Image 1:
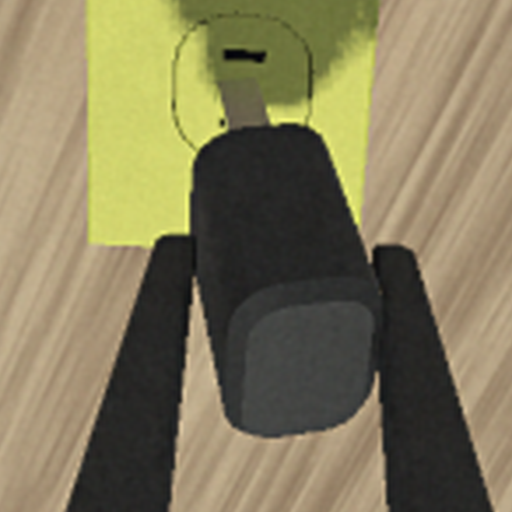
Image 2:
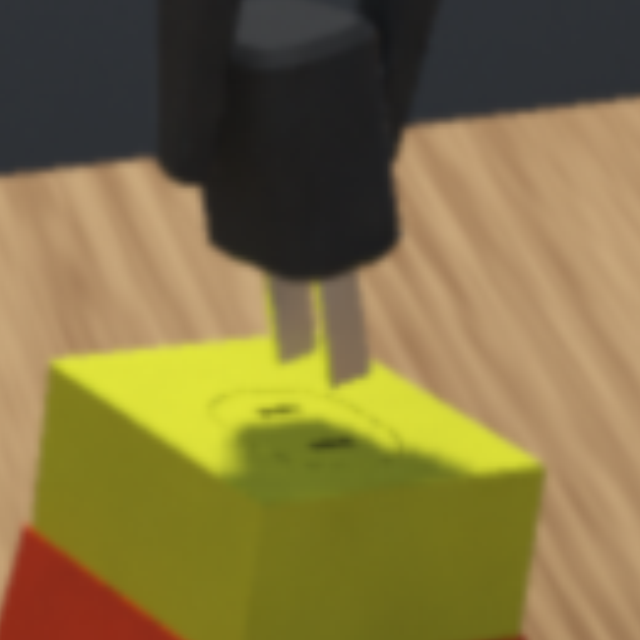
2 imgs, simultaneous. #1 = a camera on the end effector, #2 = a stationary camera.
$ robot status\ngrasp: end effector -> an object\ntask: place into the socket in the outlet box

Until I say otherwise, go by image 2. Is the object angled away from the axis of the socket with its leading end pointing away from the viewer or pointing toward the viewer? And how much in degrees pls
away, 3 deg

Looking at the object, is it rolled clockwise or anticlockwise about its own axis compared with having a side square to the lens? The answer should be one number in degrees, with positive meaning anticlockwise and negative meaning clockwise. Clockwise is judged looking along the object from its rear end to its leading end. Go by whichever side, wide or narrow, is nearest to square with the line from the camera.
31
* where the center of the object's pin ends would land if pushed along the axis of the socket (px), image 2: (315,428)
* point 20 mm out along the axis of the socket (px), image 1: (236,161)
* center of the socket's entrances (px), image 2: (305,426)

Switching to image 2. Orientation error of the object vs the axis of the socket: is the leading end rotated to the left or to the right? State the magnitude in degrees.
right, 15 deg
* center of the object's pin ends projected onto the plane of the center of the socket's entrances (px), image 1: (235,85)
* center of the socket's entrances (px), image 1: (242,90)
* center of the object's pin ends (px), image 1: (233,113)

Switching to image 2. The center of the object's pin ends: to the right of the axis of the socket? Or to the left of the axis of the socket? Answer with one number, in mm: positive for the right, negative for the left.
1.3

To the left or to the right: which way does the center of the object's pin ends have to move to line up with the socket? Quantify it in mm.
left, 1.3 mm
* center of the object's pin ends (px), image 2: (323,370)
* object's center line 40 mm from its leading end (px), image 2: (282,89)
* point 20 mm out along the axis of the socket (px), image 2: (324,287)
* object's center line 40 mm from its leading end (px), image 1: (290,312)

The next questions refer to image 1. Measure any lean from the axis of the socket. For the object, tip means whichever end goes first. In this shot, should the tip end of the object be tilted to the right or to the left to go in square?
It should be tilted to the right.

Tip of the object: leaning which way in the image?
Left

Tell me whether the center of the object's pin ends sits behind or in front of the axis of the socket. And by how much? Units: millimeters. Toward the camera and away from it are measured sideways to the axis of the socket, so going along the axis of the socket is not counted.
in front, 0.7 mm
